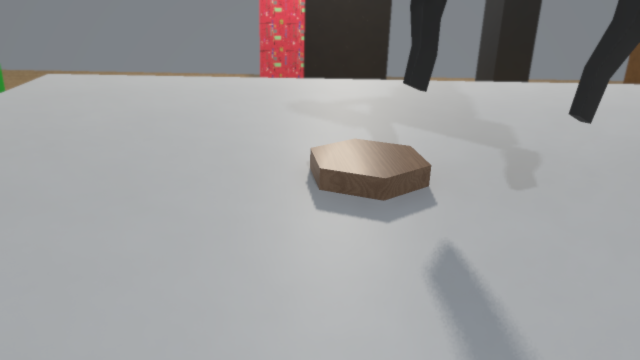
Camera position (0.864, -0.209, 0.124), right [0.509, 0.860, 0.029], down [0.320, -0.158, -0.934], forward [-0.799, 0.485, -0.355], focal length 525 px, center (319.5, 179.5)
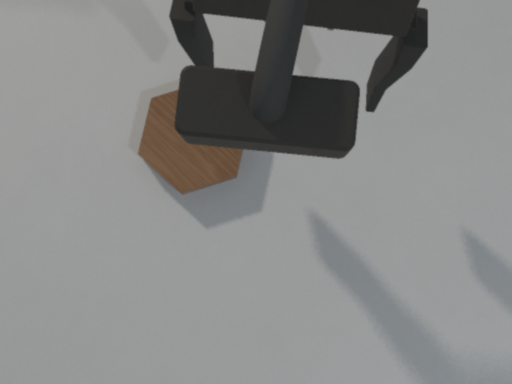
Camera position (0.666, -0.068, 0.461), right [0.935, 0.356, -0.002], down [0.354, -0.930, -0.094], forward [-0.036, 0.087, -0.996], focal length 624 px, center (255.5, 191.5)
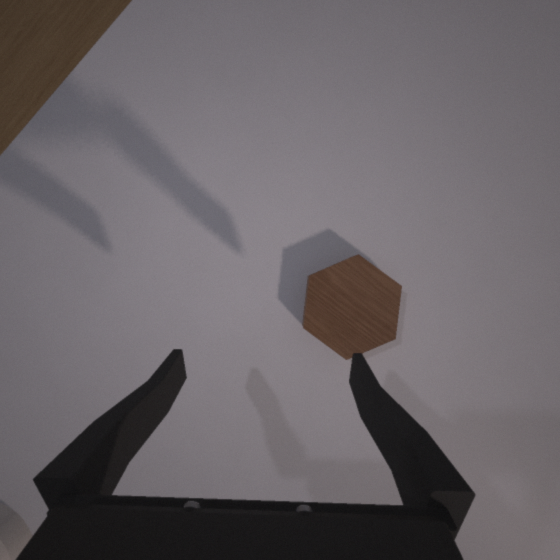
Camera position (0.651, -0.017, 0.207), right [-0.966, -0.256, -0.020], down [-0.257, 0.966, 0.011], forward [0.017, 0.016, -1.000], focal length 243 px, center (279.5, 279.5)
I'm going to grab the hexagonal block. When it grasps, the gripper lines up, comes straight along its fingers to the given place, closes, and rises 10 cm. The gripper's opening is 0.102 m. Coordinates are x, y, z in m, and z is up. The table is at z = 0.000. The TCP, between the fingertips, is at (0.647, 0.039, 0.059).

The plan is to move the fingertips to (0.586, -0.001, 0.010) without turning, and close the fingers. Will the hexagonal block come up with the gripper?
Yes

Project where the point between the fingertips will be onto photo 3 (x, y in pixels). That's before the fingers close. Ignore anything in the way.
(357, 316)
